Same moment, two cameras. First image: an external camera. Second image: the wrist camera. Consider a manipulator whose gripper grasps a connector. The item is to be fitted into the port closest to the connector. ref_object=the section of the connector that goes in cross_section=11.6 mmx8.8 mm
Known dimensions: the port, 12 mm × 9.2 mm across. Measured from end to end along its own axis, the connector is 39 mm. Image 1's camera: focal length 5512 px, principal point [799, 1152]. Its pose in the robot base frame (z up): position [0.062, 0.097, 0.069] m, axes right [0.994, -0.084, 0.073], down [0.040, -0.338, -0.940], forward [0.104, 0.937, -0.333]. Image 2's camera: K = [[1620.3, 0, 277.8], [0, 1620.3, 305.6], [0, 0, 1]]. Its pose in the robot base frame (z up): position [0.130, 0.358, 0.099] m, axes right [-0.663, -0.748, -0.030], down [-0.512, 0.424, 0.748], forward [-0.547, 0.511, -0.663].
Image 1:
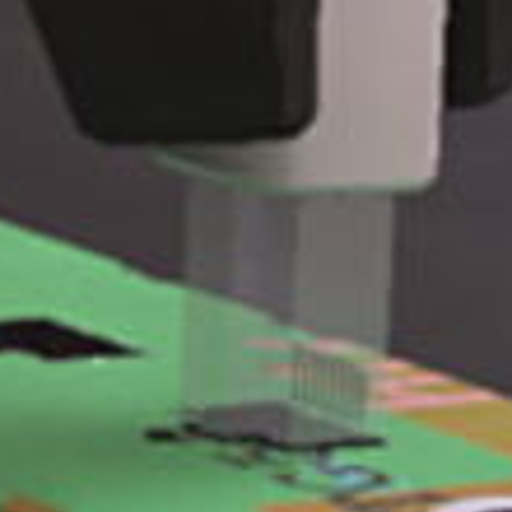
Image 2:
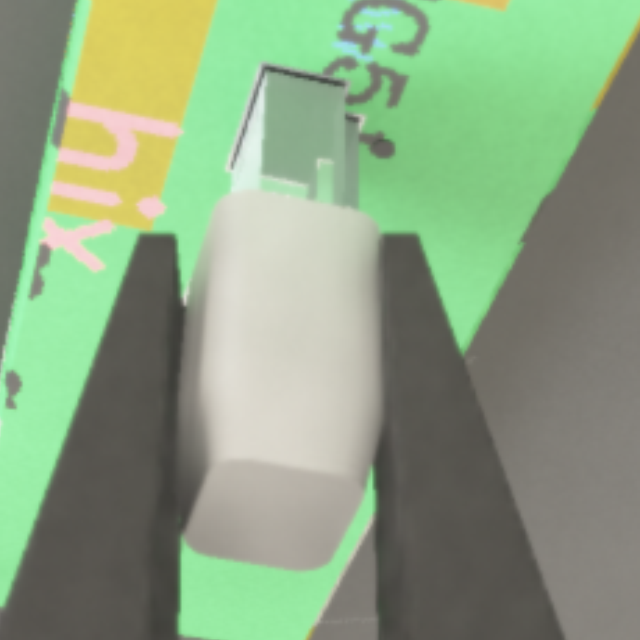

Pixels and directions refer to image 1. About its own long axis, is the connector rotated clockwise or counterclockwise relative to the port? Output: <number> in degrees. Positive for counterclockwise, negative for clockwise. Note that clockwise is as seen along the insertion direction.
0
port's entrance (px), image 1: [282, 427]
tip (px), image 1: [280, 424]
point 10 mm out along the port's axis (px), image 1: [289, 260]
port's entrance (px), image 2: [286, 126]
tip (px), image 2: [287, 128]
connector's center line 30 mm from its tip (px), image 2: [276, 413]
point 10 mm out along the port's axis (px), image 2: [283, 211]
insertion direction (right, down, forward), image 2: [0.03, -0.75, 0.66]
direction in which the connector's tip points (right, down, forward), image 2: [0.03, -0.75, 0.66]
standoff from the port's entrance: 0 mm
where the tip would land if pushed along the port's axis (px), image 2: [287, 127]
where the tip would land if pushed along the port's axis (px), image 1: [280, 427]
